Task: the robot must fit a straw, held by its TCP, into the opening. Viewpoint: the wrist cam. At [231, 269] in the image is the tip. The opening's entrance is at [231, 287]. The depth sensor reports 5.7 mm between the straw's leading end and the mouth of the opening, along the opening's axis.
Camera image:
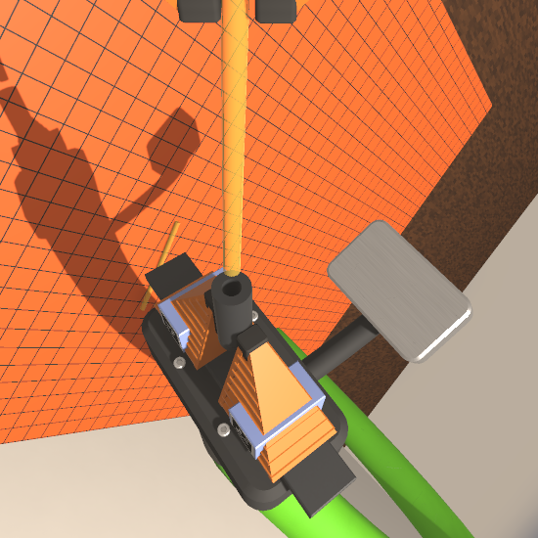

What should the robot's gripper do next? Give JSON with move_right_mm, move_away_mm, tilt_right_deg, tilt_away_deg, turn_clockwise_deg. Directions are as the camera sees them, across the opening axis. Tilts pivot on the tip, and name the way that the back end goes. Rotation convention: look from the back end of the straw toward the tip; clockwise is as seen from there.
{"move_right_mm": -0.4, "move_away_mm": -2.9, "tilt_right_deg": -3, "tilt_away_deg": -4, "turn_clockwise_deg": 0}

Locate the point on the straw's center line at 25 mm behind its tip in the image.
[232, 213]

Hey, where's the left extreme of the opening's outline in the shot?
[221, 288]

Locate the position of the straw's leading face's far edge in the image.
[231, 262]

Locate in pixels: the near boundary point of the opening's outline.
[232, 296]

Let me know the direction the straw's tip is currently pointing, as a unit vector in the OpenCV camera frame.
[-0.07, 0.63, 0.77]

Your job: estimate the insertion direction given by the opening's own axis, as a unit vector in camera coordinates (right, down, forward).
[-0.03, 0.57, 0.82]

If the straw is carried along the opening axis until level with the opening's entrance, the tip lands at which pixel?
[232, 279]
